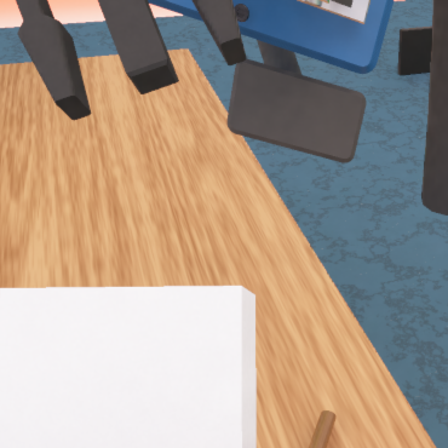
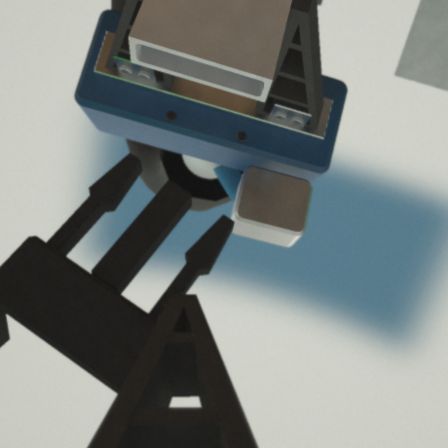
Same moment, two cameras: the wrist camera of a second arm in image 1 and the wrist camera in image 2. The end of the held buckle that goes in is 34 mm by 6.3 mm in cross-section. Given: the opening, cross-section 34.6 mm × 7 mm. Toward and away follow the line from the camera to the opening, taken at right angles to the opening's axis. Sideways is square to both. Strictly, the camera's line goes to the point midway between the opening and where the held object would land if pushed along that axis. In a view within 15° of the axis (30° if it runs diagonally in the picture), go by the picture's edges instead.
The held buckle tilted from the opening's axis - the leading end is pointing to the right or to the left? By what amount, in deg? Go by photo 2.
Right, 20.9 degrees
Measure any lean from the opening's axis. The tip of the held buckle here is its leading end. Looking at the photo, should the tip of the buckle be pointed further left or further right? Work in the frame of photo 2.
It should be pointed further left.
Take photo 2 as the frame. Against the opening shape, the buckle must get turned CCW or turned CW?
CW
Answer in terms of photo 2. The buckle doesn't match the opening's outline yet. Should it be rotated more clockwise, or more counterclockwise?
It should be rotated more clockwise.
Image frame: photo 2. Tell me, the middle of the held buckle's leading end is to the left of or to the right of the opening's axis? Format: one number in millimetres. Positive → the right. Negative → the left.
4.5
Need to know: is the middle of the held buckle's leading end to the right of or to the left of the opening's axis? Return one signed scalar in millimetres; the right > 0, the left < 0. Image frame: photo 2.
4.5
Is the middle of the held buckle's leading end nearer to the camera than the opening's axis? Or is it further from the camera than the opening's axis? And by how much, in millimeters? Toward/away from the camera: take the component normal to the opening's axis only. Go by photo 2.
Further, 1.8 mm
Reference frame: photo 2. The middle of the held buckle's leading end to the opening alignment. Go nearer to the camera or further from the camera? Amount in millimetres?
Nearer, 1.8 mm
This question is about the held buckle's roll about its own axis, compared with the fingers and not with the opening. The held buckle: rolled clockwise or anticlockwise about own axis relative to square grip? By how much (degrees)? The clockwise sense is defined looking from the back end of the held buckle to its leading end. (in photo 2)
Clockwise, 12.2 degrees
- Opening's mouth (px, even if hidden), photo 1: [134, 291]
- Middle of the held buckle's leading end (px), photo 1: [154, 79]
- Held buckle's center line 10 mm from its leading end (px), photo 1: [132, 23]
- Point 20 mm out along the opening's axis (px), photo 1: [134, 171]
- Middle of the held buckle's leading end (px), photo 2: [181, 192]
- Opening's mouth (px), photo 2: [200, 71]
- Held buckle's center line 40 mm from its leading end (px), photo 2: [65, 332]
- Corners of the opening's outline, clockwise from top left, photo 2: [134, 42], [265, 82], [260, 97], [136, 60]
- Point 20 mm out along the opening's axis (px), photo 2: [180, 134]
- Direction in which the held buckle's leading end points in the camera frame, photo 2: [0.53, -0.75, 0.40]
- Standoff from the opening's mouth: 34.0 mm
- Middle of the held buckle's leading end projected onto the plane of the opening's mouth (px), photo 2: [215, 81]
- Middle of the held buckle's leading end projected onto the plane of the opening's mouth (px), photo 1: [154, 289]
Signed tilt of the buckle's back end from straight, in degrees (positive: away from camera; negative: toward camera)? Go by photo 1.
+8.4°
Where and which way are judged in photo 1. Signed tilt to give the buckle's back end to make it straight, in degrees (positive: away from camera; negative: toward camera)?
-8.4°
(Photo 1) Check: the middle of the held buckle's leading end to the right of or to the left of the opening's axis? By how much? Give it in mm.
Right, 3.1 mm
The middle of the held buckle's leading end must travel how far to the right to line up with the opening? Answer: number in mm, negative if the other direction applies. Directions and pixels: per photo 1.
-3.1
